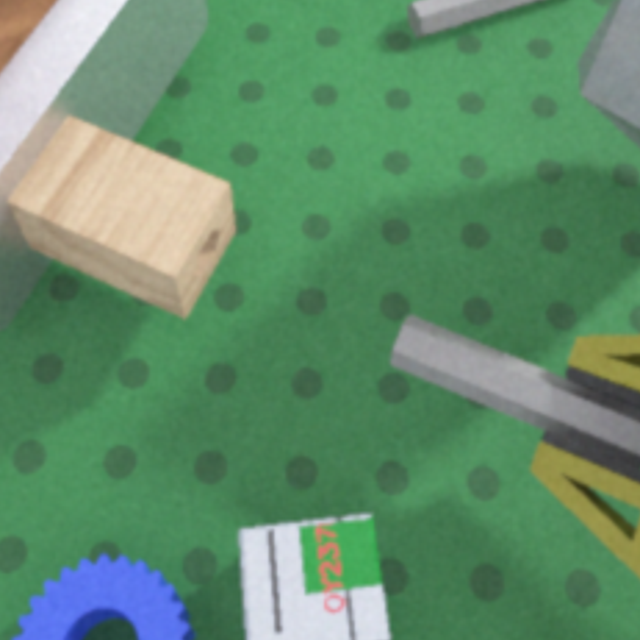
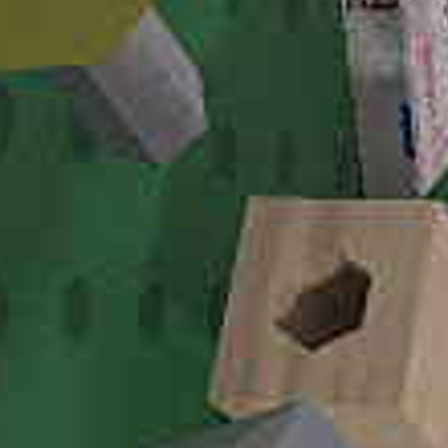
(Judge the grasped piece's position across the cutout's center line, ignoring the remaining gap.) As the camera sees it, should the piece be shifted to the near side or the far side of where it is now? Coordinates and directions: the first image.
the near side
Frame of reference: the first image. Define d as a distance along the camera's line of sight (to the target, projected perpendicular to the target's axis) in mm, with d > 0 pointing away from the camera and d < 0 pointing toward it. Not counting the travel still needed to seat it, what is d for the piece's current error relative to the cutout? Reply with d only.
1
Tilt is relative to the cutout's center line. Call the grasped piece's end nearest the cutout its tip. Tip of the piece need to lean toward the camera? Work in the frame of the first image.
Yes
